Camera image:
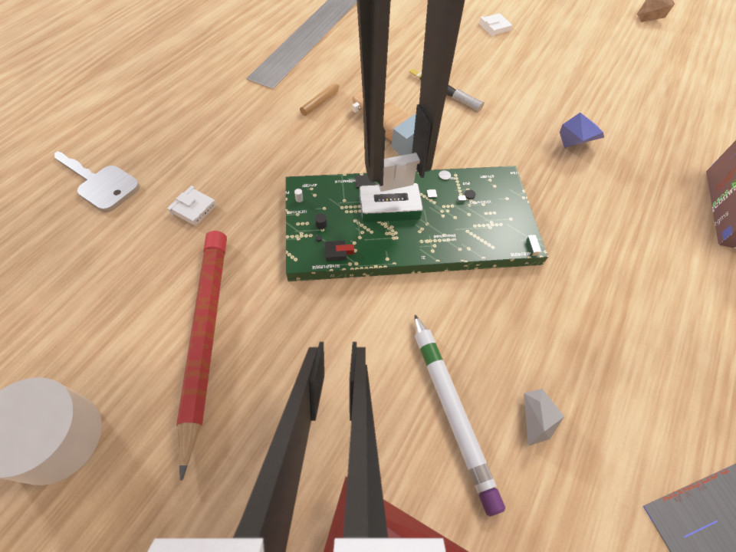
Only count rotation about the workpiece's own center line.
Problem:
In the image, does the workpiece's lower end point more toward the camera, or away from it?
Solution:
away
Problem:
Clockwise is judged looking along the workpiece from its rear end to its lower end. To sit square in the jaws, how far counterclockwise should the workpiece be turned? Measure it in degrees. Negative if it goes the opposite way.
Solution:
0
